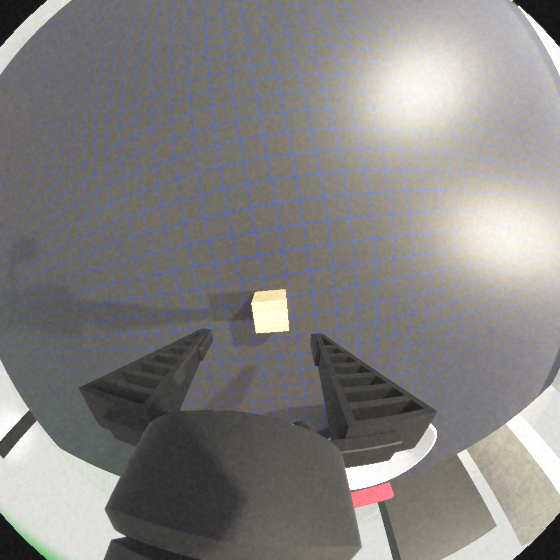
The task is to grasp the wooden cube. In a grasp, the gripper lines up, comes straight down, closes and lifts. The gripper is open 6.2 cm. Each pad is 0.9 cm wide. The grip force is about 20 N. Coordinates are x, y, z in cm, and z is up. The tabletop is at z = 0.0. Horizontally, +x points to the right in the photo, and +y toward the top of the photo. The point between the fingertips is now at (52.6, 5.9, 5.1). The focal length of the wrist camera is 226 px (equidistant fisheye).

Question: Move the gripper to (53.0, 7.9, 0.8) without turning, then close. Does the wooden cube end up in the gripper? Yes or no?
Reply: No

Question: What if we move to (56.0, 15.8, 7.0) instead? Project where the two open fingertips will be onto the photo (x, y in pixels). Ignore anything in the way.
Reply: (261, 157) and (388, 170)
